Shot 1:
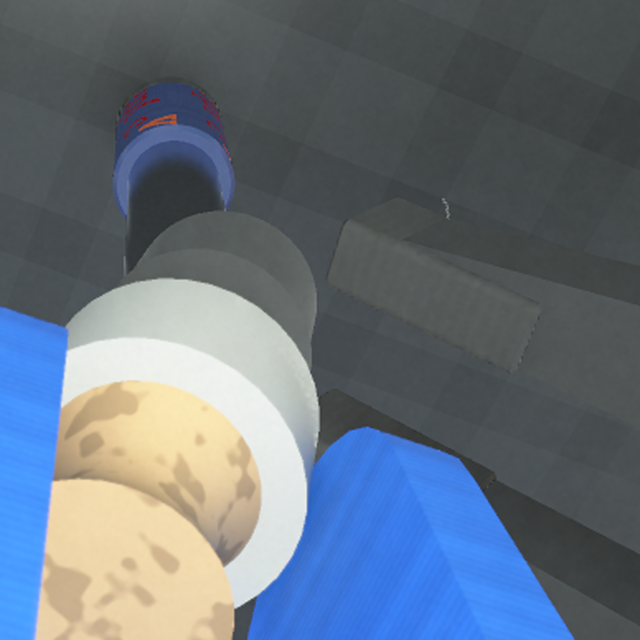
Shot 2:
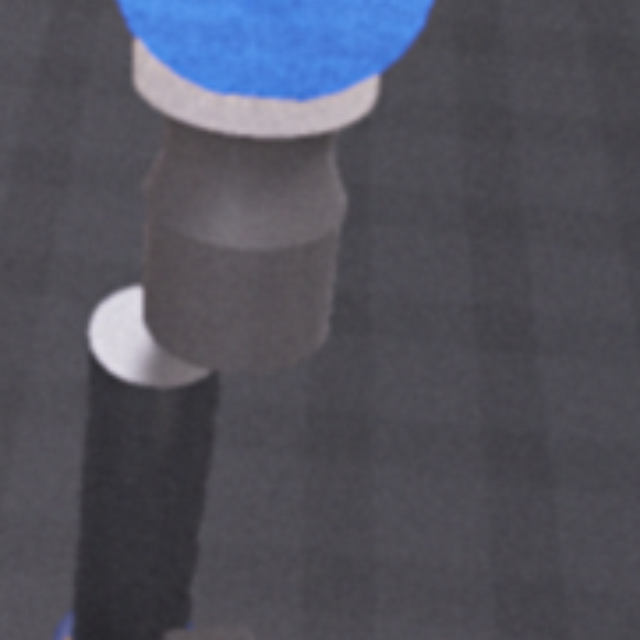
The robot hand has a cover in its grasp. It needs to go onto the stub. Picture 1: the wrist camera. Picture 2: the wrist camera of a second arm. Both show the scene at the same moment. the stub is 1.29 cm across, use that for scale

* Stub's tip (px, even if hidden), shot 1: [186, 339]
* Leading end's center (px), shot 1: [224, 299]
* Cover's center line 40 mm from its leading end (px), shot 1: [133, 515]
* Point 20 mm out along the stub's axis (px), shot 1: [194, 439]
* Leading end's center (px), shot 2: [233, 320]
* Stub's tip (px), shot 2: [158, 335]
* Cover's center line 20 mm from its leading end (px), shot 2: [250, 129]
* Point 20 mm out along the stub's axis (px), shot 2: [174, 176]
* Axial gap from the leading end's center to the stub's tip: 4.0 mm
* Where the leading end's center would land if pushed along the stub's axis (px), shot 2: [229, 350]
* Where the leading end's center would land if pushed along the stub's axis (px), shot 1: [221, 283]

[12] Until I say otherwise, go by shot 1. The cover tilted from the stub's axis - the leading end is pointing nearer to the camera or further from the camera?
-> Further

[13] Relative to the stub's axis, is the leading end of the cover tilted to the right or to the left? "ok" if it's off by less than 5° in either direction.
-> Right

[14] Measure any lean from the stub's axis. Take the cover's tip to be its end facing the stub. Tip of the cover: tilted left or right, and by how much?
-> Right by 11°

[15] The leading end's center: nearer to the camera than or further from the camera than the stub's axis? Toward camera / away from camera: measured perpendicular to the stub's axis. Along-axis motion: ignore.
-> Nearer

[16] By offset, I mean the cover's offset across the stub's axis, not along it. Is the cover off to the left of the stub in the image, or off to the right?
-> It's off to the right.

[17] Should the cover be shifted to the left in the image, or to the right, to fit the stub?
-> It should be shifted to the left.
